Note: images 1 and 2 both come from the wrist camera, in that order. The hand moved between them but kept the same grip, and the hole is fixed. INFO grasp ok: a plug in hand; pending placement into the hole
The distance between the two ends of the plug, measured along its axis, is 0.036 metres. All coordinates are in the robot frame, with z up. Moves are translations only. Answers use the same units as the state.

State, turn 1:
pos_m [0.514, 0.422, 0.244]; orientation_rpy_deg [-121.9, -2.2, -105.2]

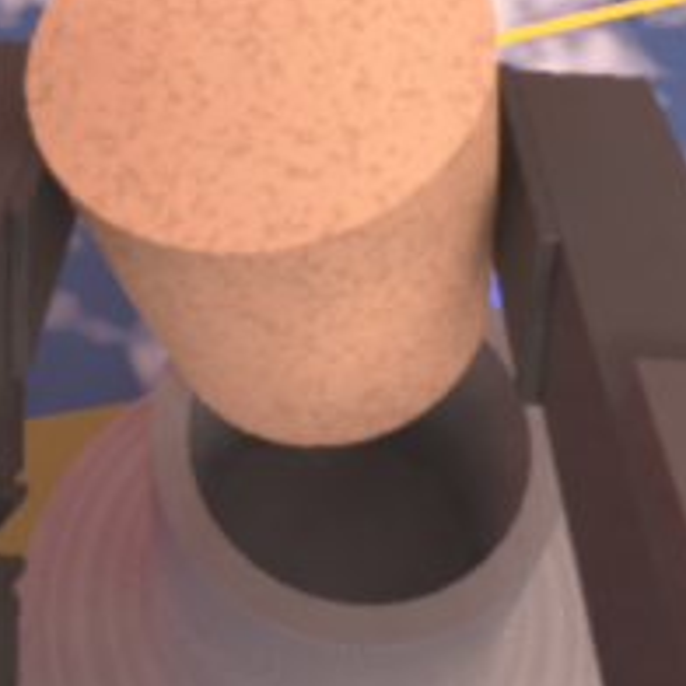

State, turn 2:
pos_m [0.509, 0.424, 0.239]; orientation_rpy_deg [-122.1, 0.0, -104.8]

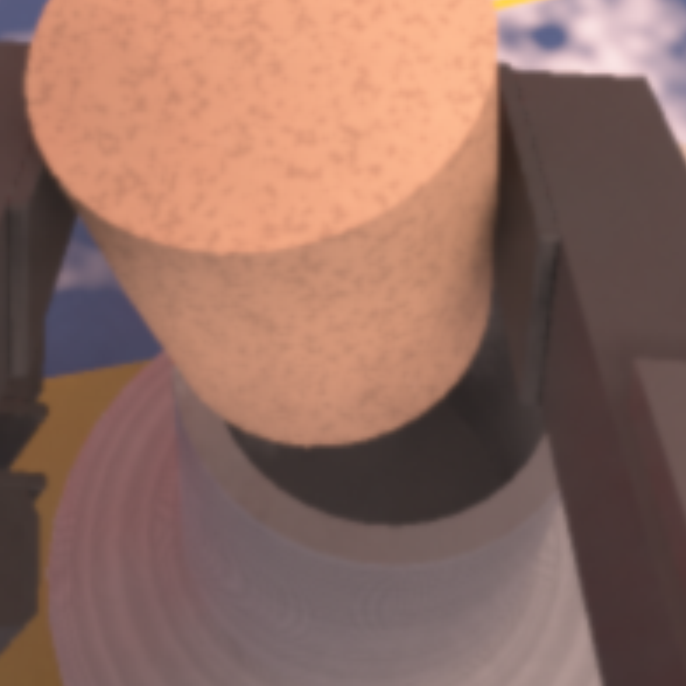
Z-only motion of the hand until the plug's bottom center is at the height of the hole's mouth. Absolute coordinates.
[0.509, 0.424, 0.228]

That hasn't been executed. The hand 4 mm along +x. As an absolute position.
[0.513, 0.424, 0.239]
